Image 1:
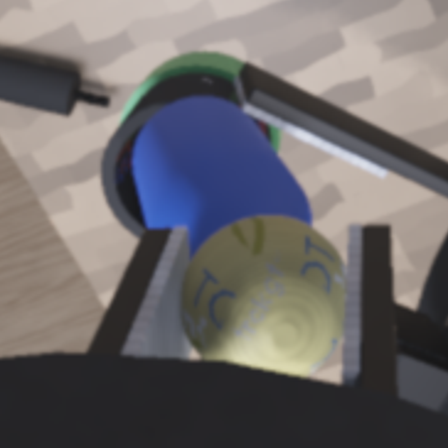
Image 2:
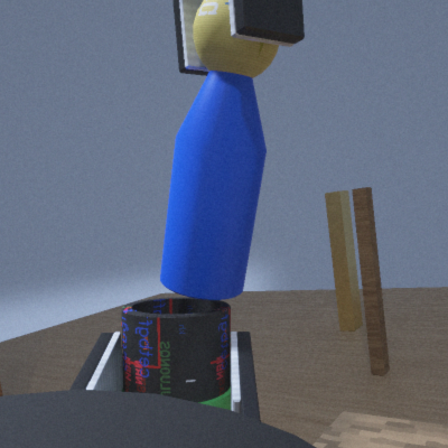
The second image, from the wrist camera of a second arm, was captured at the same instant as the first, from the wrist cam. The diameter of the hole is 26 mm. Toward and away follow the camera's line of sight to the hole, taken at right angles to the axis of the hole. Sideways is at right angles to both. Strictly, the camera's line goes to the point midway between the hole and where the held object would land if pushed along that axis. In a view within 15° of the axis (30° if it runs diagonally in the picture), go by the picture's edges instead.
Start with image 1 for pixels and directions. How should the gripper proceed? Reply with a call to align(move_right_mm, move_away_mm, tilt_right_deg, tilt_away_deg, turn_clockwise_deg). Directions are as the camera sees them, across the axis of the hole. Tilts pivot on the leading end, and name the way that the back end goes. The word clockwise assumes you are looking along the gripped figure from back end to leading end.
align(-1.5, 7.2, -13, 7, 0)
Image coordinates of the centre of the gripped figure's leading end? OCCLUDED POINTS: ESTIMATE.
(200,158)
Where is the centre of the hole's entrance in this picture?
(183,178)
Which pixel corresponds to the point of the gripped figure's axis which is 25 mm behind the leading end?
(219,199)
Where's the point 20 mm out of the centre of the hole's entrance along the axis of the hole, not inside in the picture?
(166,215)
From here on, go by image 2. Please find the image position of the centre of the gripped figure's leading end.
(201,284)
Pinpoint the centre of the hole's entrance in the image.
(176,305)
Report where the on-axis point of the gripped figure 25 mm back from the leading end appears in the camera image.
(213,199)
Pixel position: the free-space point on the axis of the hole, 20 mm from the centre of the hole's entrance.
(175,236)
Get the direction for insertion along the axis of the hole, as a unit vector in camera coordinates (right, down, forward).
[0.00, 1.00, 0.10]
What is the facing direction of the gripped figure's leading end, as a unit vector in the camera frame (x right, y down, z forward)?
[-0.15, 0.94, 0.29]
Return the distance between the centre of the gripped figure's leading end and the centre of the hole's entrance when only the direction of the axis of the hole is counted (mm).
6
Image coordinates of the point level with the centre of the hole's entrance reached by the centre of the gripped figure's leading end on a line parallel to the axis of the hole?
(202,305)
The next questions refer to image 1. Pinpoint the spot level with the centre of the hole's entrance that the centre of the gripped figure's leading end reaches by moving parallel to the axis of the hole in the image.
(204,148)
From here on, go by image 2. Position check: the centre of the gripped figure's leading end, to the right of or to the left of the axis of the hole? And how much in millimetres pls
7 mm right
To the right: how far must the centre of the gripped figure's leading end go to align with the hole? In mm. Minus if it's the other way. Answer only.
-7
